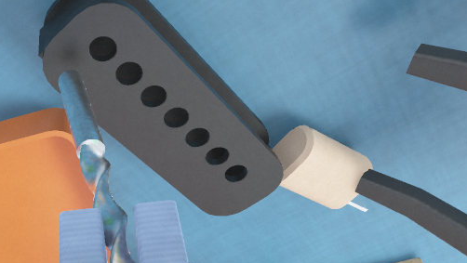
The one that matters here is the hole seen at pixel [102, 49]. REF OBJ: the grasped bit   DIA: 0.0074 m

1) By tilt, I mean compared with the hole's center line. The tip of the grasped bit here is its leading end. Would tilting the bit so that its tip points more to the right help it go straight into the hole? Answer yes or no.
yes

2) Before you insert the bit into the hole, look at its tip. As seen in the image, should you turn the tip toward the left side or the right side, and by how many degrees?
The right side, 7.8 degrees

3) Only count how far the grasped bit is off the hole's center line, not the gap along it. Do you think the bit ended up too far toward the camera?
No

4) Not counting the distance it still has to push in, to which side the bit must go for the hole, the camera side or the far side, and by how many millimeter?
To the camera side, 4.9 mm.

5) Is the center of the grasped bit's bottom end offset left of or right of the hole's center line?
left

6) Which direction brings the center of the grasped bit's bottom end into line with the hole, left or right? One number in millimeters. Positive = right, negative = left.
10.5

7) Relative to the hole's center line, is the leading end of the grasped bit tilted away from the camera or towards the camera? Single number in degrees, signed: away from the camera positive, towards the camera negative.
1.4
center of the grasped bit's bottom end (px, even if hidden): (70, 79)
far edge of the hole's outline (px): (103, 61)
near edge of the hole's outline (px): (102, 36)
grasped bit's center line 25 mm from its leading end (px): (83, 126)
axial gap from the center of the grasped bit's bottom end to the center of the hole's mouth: 7.6 mm
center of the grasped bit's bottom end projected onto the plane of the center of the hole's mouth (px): (69, 66)
